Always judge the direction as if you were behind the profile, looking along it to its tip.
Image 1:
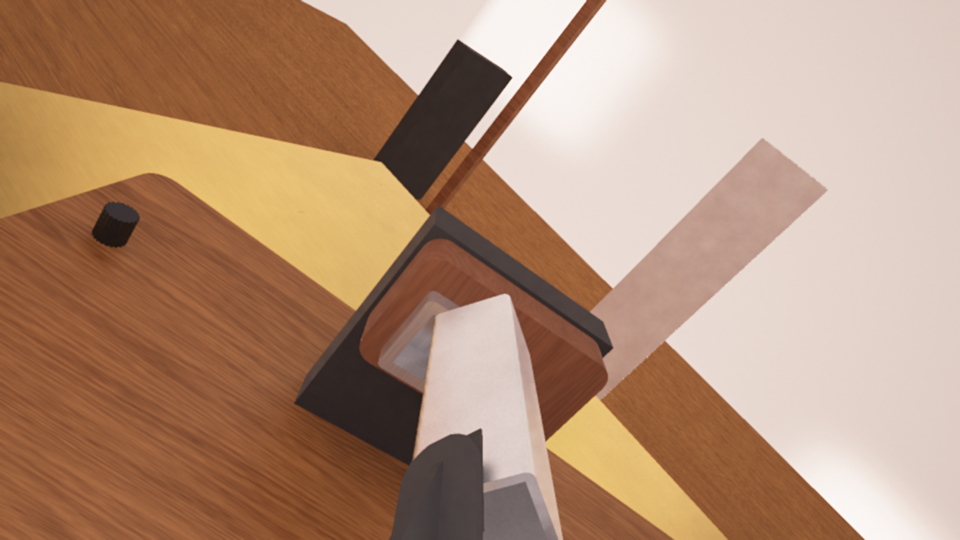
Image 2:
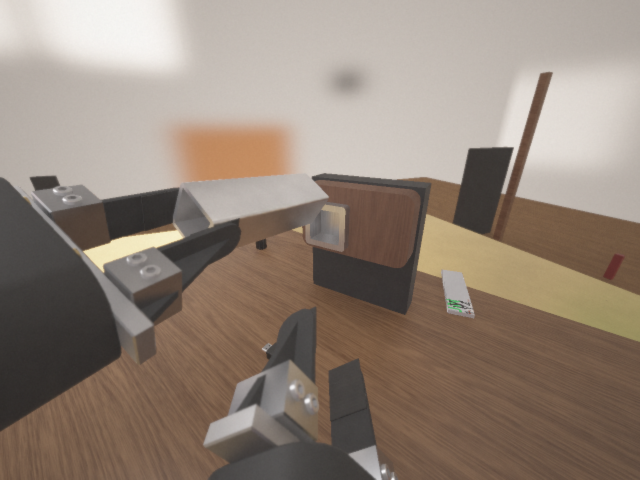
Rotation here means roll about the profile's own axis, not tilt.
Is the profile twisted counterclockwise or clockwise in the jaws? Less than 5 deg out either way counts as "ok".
Clockwise
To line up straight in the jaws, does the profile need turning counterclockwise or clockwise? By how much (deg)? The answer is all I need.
Counterclockwise, 14 deg
